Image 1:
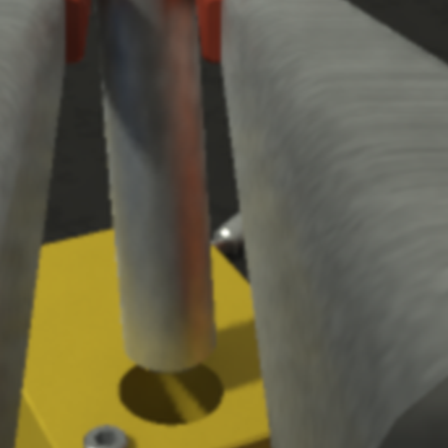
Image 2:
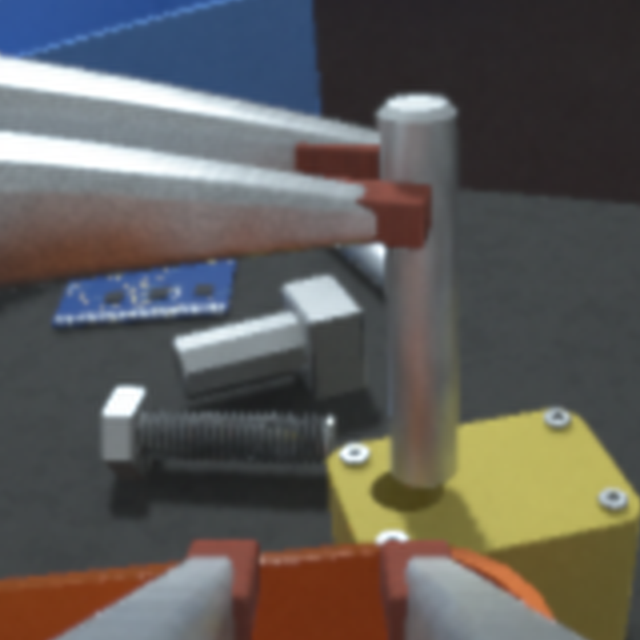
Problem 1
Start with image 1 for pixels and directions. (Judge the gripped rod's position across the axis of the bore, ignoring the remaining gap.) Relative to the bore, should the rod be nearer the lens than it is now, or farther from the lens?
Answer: Nearer
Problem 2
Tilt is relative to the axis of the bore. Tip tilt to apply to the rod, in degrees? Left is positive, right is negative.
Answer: +4°
